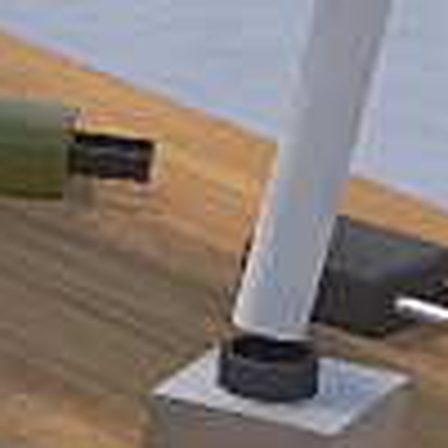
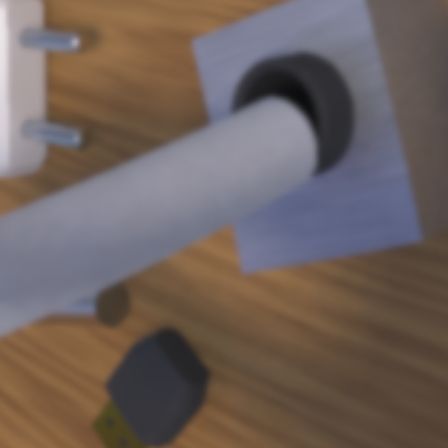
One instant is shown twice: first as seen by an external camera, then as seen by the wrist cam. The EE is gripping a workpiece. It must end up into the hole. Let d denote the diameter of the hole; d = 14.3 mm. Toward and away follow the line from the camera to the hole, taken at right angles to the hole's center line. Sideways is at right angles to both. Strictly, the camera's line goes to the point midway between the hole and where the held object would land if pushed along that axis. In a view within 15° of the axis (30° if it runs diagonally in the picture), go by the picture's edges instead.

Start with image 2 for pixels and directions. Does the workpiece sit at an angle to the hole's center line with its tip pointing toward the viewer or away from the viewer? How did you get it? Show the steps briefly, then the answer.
Tip at (280, 143)
30 mm back along its center line: (115, 224)
If it were straight, that would be at (118, 182)
The difference has a component of 13.8 px away from the viewer
At about 5.39 px/mm, that's 13.8 / 5.39 = 2.6 mm
Its back end leans asin(2.6 / 30) = 5° that way, so its tip points toward the viewer
So: Toward

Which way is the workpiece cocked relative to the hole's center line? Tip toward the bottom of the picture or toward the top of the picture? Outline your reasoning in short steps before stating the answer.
Tip at (280, 143)
30 mm back along its center line: (115, 224)
If it were straight, that would be at (118, 182)
The difference has a component of 41.4 px toward the bottom of the picture
At about 8.08 px/mm, that's 41.4 / 8.08 = 5.1 mm
Its back end leans asin(5.1 / 30) = 10° that way, so its tip points toward the top of the picture
So: Up
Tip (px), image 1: (268, 329)
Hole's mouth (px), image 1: (270, 349)
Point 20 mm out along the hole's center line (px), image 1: (282, 242)
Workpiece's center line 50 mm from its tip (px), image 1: (339, 58)
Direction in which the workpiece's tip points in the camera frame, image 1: [-0.26, 0.95, 0.18]
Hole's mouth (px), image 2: (275, 121)
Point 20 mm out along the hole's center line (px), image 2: (175, 144)
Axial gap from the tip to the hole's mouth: 2.5 mm
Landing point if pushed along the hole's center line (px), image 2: (291, 140)
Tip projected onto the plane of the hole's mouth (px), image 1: (266, 342)
